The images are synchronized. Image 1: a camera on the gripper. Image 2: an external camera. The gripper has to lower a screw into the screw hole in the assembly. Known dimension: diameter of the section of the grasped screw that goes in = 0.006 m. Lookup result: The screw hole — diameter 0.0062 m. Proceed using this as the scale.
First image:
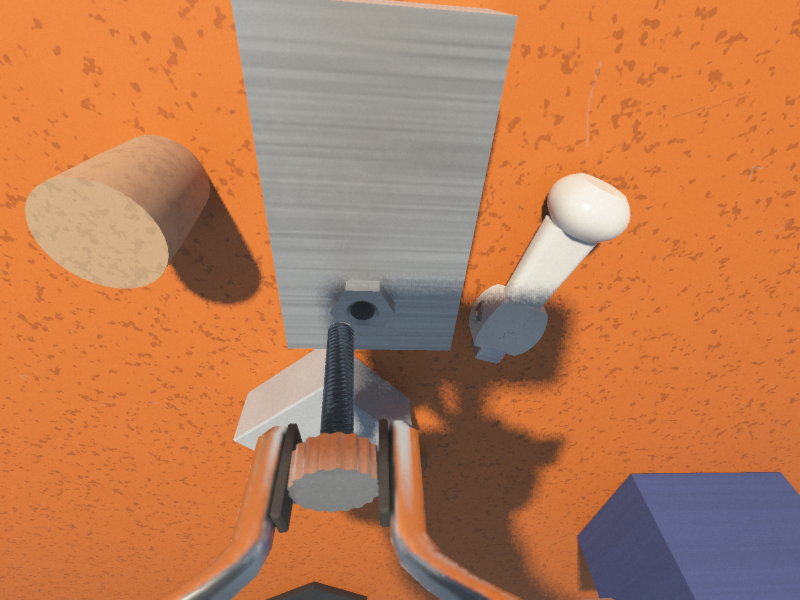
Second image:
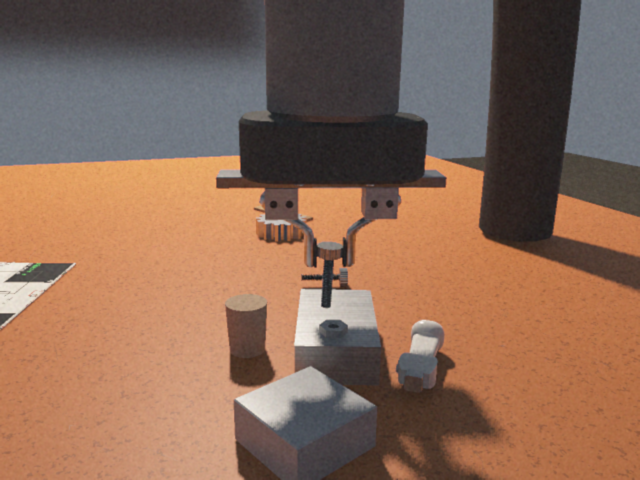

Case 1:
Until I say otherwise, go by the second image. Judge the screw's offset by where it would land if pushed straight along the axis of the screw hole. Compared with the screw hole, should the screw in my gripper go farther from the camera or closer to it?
It should go closer to the camera.

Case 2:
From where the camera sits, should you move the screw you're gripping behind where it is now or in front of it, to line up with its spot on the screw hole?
In front

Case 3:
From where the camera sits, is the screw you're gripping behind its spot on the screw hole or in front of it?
Behind

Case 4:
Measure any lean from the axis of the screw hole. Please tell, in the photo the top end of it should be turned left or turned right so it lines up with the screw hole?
left

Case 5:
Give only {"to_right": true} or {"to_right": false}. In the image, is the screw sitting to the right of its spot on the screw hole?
{"to_right": false}

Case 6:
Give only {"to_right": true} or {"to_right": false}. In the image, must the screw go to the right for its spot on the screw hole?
{"to_right": true}
